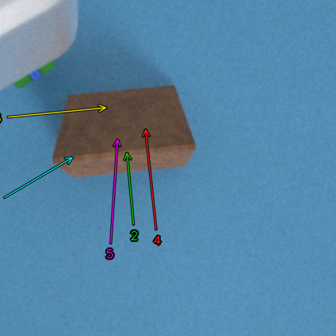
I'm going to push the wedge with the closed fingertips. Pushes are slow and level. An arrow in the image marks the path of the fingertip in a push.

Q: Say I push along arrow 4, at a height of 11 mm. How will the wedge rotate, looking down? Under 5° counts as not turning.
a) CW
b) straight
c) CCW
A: c
